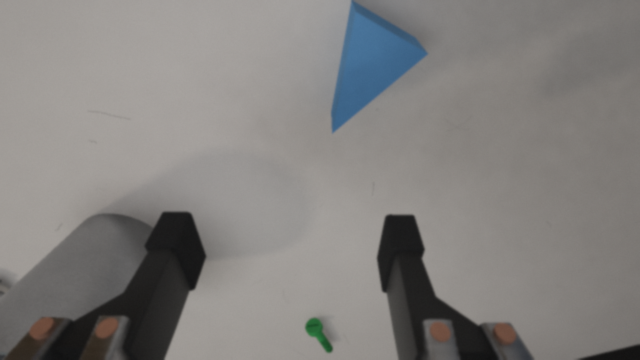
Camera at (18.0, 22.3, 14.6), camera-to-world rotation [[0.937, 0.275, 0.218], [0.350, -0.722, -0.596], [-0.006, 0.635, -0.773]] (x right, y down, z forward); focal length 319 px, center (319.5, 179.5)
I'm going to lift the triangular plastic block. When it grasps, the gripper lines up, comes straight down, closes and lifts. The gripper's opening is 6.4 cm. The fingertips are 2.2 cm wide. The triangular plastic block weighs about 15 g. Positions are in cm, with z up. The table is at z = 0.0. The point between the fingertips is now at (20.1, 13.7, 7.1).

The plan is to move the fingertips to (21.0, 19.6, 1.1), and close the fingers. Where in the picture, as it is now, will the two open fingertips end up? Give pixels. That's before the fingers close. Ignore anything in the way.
(289, 31) and (450, 33)

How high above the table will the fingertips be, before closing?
1.1 cm

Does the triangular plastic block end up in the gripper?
Yes.

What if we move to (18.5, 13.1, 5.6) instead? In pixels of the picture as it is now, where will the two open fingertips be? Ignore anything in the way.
(169, 205) and (332, 207)

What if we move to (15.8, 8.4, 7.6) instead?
(75, 299) and (230, 301)
